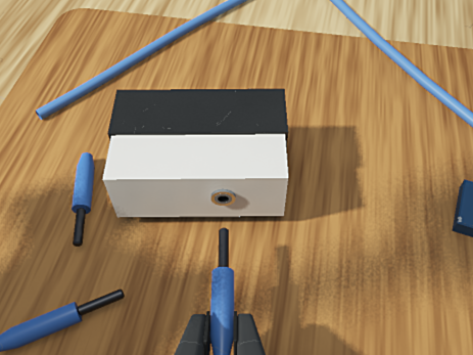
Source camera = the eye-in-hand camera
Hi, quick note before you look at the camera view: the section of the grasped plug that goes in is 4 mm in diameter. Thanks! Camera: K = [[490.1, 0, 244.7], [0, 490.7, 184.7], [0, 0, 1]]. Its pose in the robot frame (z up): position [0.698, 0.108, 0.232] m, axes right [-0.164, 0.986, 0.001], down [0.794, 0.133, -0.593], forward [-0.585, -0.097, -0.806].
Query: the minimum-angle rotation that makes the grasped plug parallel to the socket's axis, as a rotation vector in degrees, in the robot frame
[0, 0, 0]
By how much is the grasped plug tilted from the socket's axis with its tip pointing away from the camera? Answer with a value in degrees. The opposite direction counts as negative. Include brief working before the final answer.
Tip at [223, 229]
30 mm back along its center line: [222, 303]
If it were straight, that would be at [222, 303]
The difference has a component of 0.0 px nearer to the camera
At about 1.14 px/mm, that's 0.0 / 1.14 = 0.0 mm
Its rear end leans asin(0.0 / 30) = 0° that way
So: 0
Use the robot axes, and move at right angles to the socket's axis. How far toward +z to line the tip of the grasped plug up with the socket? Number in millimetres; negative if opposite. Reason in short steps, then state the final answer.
Move to the right ≈ -0.5 mm, along [-0.17, 0.98, -0.04]
Move further from the camera ≈ 0.1 mm, along [0.01, -0.04, -1.00]
z: -0.5 × -0.04 + 0.1 × -1.0 = -0.1 mm
So: -0.1
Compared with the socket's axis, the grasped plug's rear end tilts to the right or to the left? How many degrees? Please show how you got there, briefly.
Tip at [223, 229]
30 mm back along its center line: [222, 303]
If it were straight, that would be at [222, 303]
The difference has a component of 0.0 px to the left
At about 2.86 px/mm, that's 0.0 / 2.86 = 0.0 mm
Its rear end leans asin(0.0 / 30) = 0° that way
So: 0°
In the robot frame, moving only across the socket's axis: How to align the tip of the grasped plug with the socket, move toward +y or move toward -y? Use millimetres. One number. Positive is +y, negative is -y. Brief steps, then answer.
Move to the right ≈ -0.5 mm, along [-0.17, 0.98, -0.04]
Move further from the camera ≈ 0.1 mm, along [0.01, -0.04, -1.00]
y: -0.5 × 0.98 + 0.1 × -0.04 = -0.5 mm
So: -0.5
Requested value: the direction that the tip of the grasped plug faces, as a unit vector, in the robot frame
[-0.98, -0.18, 0.00]
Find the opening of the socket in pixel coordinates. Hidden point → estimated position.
[223, 198]
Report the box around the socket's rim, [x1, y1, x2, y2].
[217, 195, 228, 202]
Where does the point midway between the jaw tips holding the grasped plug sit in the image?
[222, 325]
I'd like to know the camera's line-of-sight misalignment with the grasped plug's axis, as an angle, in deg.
59
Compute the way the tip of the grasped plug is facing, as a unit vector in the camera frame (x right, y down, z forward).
[-0.01, -0.81, 0.59]
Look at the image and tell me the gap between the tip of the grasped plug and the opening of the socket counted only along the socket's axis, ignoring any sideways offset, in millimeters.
14.4
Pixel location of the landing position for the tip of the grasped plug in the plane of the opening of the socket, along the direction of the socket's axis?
[224, 198]
